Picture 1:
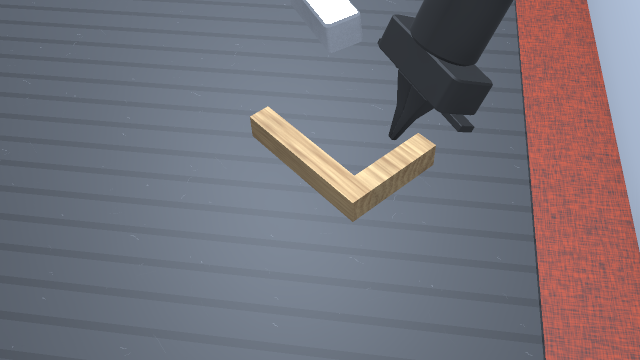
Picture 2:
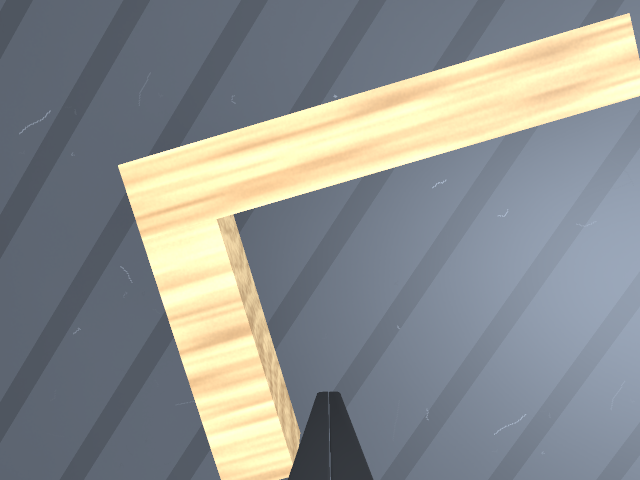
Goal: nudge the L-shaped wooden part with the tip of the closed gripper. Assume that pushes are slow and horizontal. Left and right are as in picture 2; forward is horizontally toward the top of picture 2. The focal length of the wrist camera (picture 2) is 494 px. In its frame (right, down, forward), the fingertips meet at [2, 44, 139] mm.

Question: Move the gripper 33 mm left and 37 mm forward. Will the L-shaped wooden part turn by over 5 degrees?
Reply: Yes

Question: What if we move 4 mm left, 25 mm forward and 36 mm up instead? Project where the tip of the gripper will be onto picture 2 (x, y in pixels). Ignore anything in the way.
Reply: [310, 353]

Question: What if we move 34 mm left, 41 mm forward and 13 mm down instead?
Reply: [216, 247]

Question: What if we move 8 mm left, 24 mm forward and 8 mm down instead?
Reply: [300, 307]
